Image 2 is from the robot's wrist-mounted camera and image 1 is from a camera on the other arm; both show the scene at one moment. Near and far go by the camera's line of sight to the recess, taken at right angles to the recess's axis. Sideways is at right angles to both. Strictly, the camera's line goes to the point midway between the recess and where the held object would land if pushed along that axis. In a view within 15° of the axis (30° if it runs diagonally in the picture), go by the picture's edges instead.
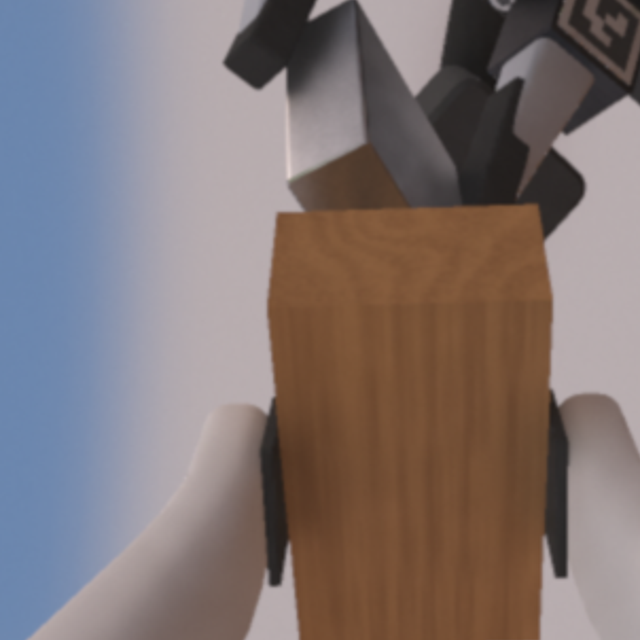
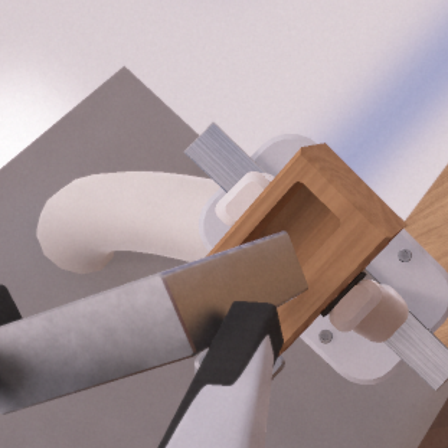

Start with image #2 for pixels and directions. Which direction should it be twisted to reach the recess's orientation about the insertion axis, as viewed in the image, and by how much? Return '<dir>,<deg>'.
counterclockwise,27

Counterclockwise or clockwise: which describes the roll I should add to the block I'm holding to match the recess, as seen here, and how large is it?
Counterclockwise, 27°.

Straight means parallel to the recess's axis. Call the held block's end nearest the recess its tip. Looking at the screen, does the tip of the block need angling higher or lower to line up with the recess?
Higher

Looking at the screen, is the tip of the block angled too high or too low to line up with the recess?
Too low

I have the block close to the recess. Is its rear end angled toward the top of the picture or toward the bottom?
Top

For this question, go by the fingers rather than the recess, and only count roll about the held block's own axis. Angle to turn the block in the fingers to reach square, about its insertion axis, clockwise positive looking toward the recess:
+21°
